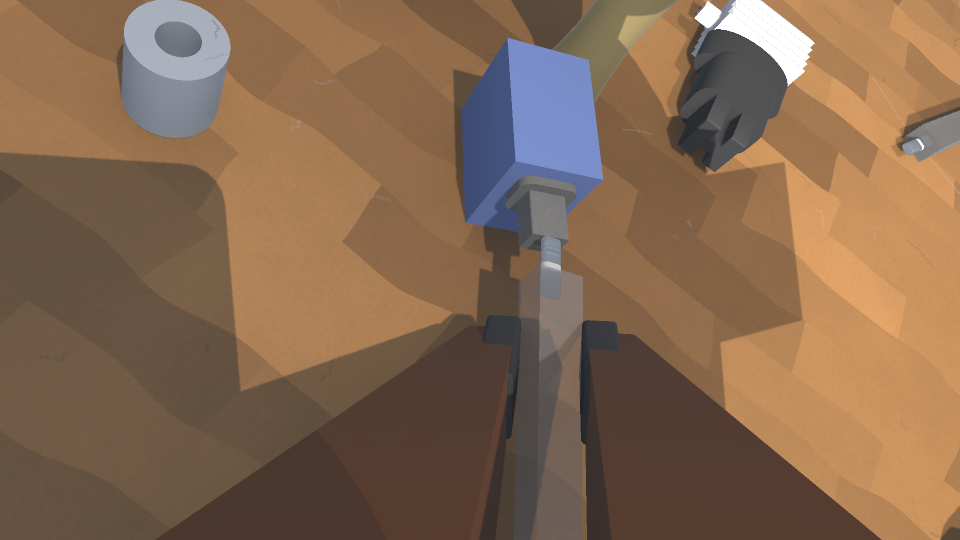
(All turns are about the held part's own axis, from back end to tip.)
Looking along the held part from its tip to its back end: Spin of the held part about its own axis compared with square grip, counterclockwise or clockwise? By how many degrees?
29.8 degrees counterclockwise
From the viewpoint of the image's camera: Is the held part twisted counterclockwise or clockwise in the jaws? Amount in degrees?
29.8 degrees clockwise
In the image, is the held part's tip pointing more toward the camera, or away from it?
Away
